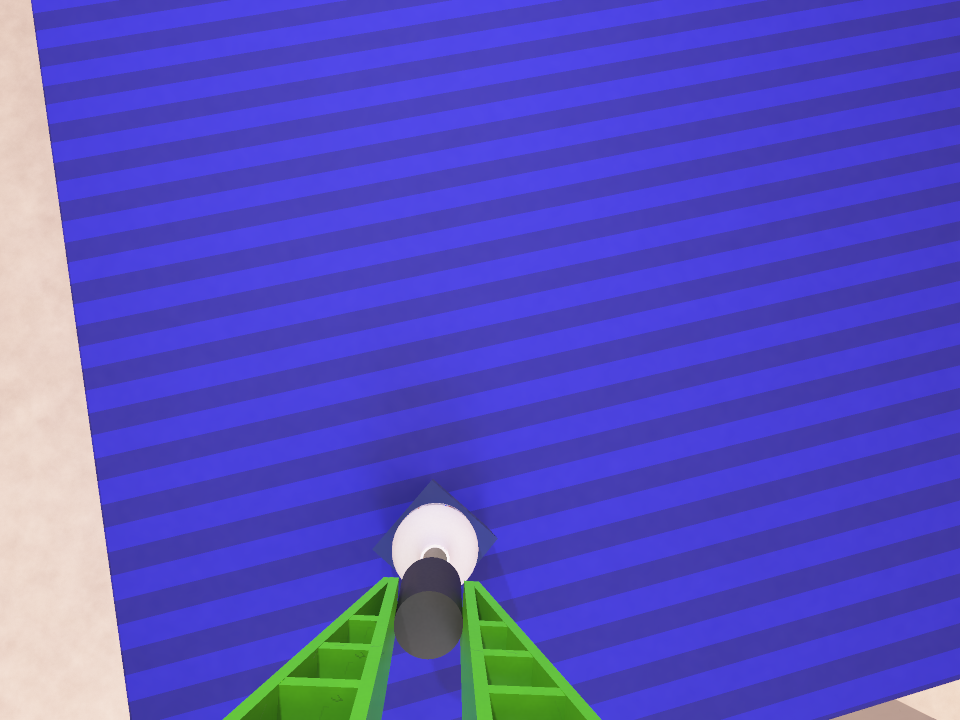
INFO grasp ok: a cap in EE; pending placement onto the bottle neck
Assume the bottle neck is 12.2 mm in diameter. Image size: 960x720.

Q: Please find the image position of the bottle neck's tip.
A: (434, 560)
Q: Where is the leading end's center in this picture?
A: (431, 586)
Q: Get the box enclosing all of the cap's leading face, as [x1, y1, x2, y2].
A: [401, 556, 461, 615]
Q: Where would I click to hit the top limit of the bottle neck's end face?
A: (435, 544)
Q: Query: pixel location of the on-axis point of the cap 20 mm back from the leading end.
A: (428, 618)
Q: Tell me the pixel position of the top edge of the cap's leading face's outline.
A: (431, 556)
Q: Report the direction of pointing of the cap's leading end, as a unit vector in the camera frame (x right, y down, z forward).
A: [-0.05, -0.03, 1.00]
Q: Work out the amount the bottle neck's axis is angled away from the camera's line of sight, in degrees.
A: 8°
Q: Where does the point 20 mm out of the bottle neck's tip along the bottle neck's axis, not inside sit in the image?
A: (434, 567)
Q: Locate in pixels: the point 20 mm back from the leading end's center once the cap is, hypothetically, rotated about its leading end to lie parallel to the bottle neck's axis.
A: (430, 600)
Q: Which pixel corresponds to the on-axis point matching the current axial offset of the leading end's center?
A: (433, 600)
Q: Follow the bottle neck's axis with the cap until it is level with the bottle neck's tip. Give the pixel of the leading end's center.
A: (433, 550)
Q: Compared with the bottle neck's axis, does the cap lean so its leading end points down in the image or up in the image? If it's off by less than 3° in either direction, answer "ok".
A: up
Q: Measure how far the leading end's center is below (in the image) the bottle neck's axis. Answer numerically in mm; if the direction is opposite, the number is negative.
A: -3.8
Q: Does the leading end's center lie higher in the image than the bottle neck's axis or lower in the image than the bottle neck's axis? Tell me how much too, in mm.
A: higher, 3.8 mm
